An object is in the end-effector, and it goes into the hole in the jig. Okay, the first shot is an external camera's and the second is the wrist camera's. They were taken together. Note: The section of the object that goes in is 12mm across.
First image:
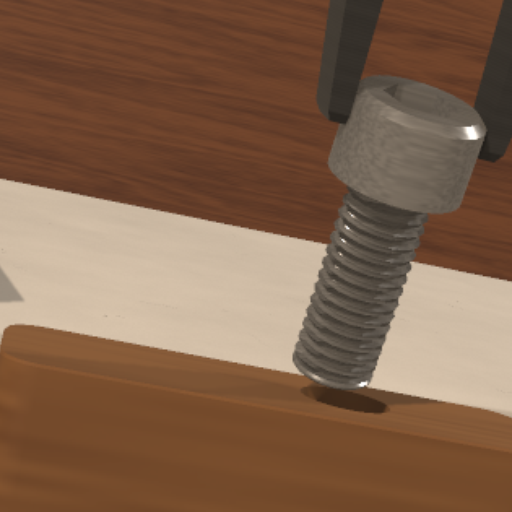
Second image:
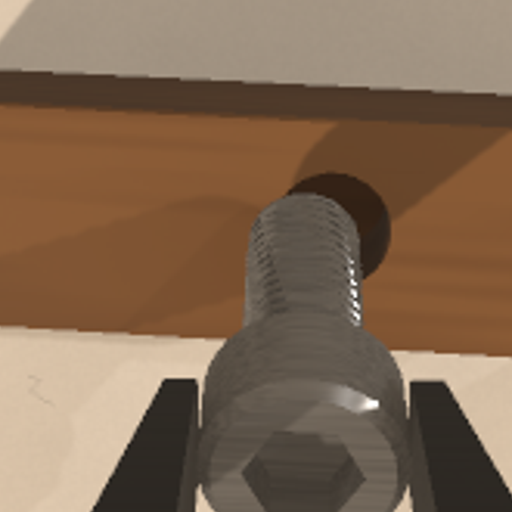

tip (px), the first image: (331, 369)
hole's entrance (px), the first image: (345, 399)
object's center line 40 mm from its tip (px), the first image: (419, 108)
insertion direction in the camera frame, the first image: [-0.23, 0.97, 0.10]
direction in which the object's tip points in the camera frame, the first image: [-0.31, 0.88, 0.37]
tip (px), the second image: (303, 239)
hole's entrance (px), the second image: (331, 231)
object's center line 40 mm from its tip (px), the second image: (303, 468)
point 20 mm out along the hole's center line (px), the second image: (330, 277)
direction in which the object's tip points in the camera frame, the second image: [0.06, -0.53, 0.85]
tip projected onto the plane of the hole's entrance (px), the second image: (304, 231)
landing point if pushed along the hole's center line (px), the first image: (325, 396)
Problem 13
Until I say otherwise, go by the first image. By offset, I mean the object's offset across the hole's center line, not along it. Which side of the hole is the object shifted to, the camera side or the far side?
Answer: The camera side, 0.8 mm.
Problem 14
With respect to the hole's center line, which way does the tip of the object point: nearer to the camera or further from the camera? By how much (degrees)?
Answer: further, 15.8°
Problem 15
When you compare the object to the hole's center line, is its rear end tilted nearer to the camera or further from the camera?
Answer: nearer
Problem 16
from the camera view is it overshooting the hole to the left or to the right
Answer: to the left
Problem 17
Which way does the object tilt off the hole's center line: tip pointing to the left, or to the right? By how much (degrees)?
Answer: left, 5.3°
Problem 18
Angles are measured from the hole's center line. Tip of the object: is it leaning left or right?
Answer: Left.
